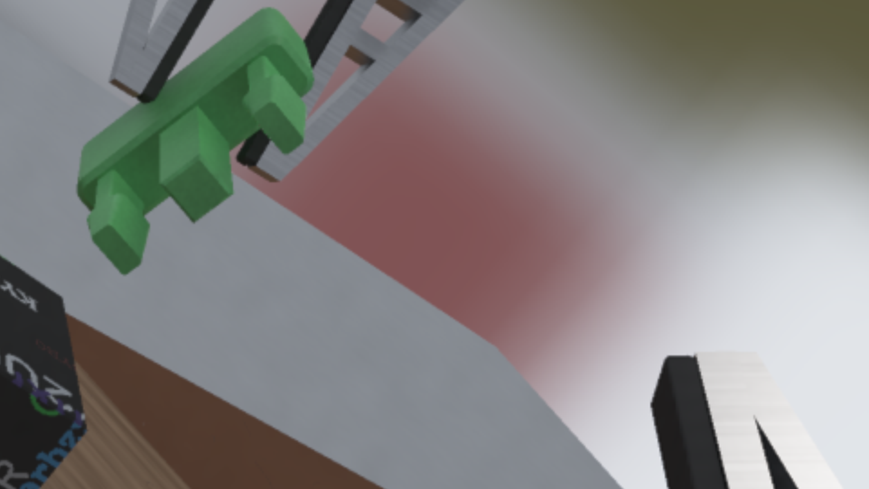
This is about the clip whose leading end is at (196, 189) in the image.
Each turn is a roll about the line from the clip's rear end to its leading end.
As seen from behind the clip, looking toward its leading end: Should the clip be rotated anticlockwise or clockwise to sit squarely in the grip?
Clockwise
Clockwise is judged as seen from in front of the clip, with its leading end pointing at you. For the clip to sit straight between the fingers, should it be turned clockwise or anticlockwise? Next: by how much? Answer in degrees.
Anticlockwise, 19 degrees
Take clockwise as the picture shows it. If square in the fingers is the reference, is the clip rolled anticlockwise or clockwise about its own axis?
Clockwise
